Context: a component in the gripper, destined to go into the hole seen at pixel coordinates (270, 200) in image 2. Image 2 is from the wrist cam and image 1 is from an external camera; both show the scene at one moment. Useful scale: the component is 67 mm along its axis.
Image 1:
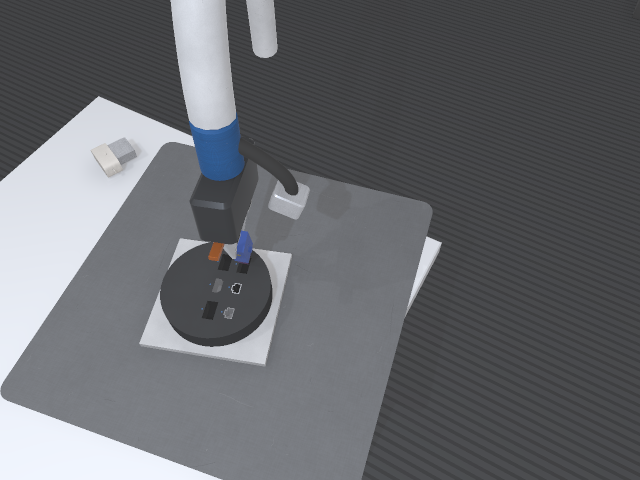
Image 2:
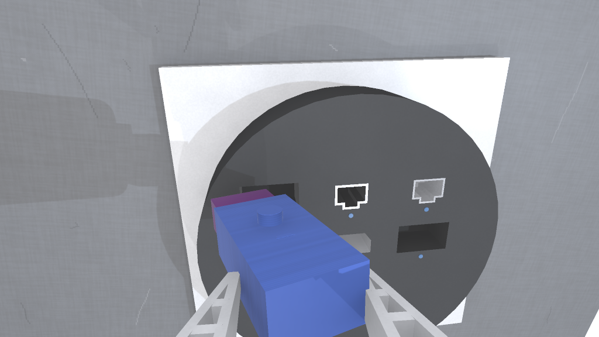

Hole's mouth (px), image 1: x=243, y=265
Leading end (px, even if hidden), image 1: x=245, y=255
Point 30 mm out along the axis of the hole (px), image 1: x=240, y=252
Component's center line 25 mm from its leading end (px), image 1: x=243, y=250
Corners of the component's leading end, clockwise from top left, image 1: x=242, y=246, x=251, y=248, x=248, y=264, x=239, y=262
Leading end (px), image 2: x=239, y=207
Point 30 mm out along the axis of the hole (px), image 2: x=275, y=240
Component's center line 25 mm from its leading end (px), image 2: x=260, y=233
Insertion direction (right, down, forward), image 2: [-0.13, -0.34, 0.93]
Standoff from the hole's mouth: 4 mm
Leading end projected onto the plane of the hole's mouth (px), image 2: x=240, y=203
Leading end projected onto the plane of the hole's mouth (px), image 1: x=246, y=257
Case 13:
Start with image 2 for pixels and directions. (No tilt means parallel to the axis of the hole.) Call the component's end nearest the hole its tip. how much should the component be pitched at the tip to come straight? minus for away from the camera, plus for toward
+5.4°
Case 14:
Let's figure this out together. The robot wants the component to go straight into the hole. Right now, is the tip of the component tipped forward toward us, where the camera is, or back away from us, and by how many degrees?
Back away from us, 5.4 degrees.
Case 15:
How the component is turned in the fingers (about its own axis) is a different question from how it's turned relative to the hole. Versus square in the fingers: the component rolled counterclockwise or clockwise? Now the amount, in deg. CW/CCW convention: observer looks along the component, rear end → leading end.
0.8° counterclockwise
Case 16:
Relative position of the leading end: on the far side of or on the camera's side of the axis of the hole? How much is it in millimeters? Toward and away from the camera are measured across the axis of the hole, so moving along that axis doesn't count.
1 mm to the far side
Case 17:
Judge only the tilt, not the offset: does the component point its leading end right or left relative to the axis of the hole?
Left
